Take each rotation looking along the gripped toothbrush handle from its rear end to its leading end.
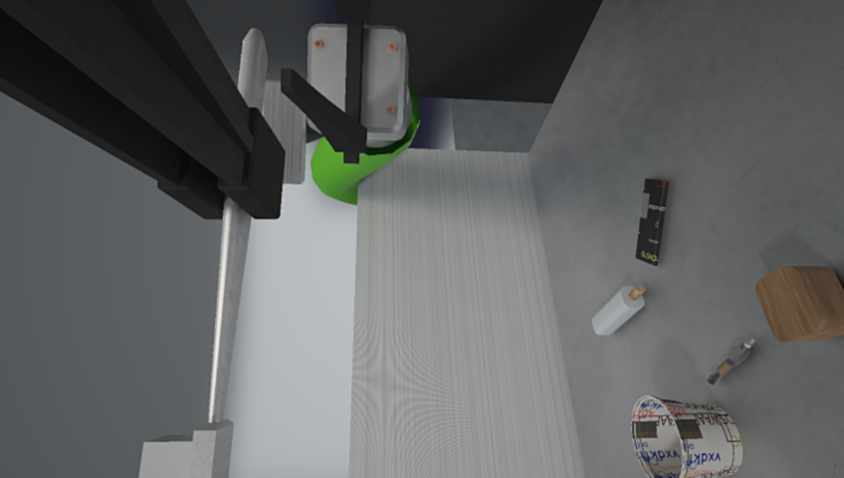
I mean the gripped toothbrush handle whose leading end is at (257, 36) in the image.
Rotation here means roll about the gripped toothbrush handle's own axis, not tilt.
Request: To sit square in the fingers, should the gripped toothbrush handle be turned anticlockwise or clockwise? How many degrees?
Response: anticlockwise, 5°
